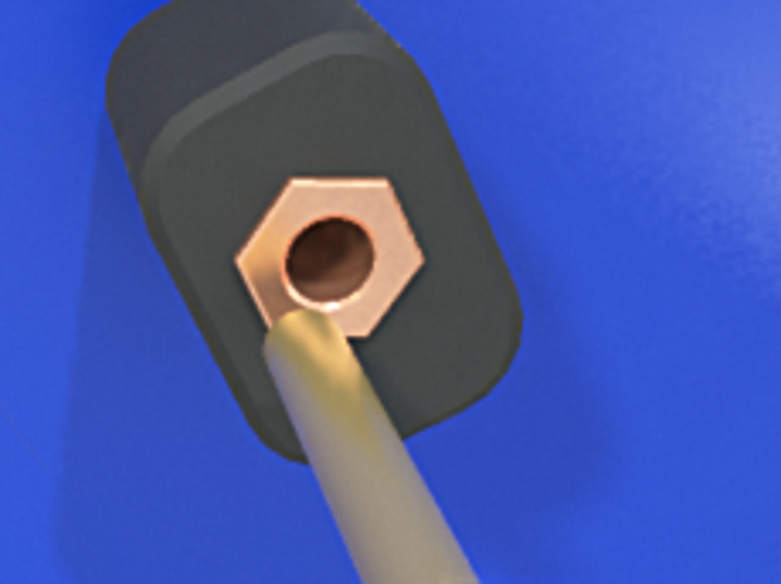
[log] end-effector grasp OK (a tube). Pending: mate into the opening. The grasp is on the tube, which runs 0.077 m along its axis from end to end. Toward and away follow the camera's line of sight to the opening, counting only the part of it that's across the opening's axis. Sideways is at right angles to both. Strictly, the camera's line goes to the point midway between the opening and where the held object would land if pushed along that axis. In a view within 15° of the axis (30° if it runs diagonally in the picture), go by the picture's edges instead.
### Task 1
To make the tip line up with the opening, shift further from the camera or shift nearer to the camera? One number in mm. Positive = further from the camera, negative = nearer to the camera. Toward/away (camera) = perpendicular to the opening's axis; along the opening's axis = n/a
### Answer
-3.3

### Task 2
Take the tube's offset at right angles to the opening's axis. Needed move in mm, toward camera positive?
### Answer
3.3 mm

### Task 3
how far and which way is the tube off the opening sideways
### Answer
6.3 mm left

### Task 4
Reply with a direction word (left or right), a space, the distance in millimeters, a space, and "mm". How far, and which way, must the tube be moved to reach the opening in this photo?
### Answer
right 6.3 mm

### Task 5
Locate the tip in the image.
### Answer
(302,346)

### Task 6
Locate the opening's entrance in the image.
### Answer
(331,262)

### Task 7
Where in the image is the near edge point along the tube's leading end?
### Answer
(285,314)

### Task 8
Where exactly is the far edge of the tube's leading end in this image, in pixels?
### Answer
(319,377)

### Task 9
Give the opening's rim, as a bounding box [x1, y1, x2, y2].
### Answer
[286, 219, 375, 304]

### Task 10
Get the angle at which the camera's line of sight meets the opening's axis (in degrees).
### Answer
23

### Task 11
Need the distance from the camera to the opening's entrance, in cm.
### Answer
19.3 cm

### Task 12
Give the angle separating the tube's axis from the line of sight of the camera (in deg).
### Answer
24

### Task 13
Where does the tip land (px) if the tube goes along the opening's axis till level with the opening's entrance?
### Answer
(289,319)

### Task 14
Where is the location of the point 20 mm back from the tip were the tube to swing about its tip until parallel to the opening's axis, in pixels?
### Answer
(342,427)

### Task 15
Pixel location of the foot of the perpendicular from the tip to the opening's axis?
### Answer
(346,288)

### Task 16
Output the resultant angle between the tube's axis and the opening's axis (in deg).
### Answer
0
